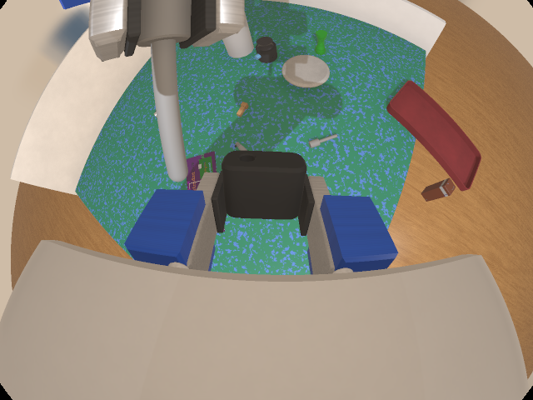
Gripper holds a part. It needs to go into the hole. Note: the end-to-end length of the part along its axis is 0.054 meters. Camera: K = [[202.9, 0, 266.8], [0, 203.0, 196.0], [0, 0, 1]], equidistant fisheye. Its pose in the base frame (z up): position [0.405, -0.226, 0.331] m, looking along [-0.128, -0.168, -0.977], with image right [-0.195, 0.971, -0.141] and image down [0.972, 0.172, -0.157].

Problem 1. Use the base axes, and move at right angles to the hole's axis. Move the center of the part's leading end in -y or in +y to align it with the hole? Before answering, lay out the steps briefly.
Move right ≈ 22.4 mm, along [-0.33, 0.88, -0.34]
Move away from the camera ≈ 19.1 mm, along [-0.62, -0.47, -0.63]
y: 22.4 × 0.88 + 19.1 × -0.47 = 10.7 mm
=> +y
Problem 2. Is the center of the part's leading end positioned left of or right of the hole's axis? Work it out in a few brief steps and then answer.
Tip at (179, 180), hole at (247, 157)
Gap along the axis ≈ 4.3 mm
Pushed straight in, it lands at (182, 192)
Its miss has a component of 67.4 px left
Scale that way ≈ 3.01 px/mm
Offset = 67.4 / 3.01 = 22.4 mm
=> left
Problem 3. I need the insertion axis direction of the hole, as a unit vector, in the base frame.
[0.72, 0.00, -0.70]
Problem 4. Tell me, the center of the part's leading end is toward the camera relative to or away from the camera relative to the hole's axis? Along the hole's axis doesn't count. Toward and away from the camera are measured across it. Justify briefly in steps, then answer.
Tip at (179, 180), hole at (247, 157)
Gap along the axis ≈ 4.3 mm
Pushed straight in, it lands at (182, 192)
Its miss has a component of 28.0 px toward the camera
Scale that way ≈ 1.47 px/mm
Offset = 28.0 / 1.47 = 19.0 mm
=> toward
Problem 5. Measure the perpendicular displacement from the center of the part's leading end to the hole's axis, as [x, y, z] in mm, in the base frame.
[-19.1, 10.7, -19.6]
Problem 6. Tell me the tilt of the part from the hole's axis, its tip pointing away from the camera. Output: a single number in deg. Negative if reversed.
0
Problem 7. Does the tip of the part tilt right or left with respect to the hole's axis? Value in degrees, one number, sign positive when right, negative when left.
0
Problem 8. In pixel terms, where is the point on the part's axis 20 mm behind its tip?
(167, 109)
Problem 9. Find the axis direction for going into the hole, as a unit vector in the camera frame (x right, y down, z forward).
[-0.04, 0.81, 0.59]
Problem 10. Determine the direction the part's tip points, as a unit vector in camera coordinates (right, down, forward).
[-0.04, 0.81, 0.59]
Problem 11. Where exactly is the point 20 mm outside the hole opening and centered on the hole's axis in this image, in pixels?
(247, 104)
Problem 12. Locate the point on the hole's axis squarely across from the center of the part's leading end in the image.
(246, 146)
